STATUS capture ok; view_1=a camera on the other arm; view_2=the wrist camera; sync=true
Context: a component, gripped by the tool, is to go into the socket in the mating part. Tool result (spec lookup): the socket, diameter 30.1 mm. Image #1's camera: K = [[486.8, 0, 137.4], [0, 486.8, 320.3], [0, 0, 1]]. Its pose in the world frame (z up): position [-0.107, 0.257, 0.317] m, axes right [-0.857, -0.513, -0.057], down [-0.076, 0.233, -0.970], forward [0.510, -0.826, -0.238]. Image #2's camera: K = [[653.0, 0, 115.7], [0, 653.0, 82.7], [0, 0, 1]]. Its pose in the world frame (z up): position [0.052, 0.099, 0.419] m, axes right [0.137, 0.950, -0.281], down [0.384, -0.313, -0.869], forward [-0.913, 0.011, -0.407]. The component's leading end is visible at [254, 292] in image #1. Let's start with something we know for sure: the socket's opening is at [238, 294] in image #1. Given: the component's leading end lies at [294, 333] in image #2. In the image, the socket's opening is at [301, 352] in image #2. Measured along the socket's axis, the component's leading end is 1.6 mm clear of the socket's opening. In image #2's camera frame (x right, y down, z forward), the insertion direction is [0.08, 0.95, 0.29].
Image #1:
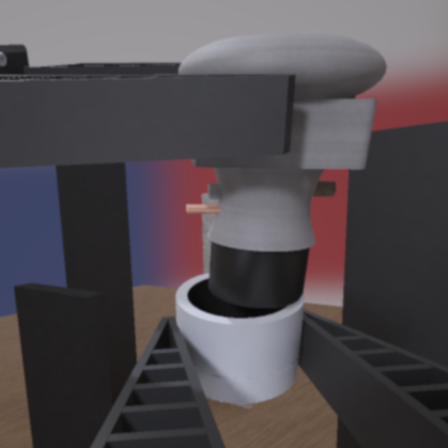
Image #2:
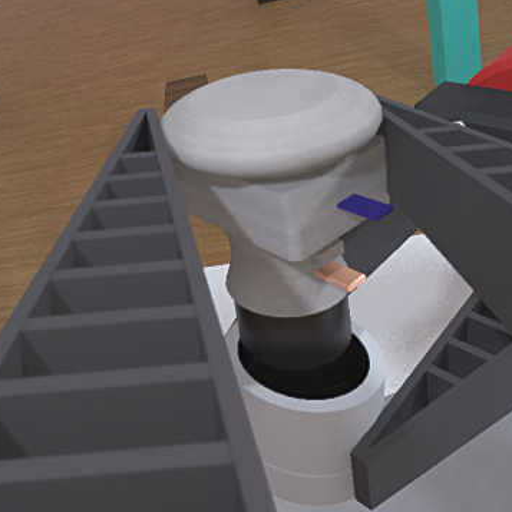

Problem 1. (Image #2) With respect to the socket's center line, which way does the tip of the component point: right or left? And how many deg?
6° right

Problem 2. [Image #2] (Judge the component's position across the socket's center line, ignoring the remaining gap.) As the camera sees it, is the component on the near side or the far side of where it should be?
the far side

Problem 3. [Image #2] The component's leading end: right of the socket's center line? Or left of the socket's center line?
Left
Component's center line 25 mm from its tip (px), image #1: [263, 203]
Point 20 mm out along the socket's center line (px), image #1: [240, 228]
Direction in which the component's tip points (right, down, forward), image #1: [0.00, 0.92, 0.39]
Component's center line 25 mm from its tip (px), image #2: [282, 243]
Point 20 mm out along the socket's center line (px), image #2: [302, 278]
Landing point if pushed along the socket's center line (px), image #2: [294, 339]
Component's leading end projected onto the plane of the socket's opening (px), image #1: [254, 297]
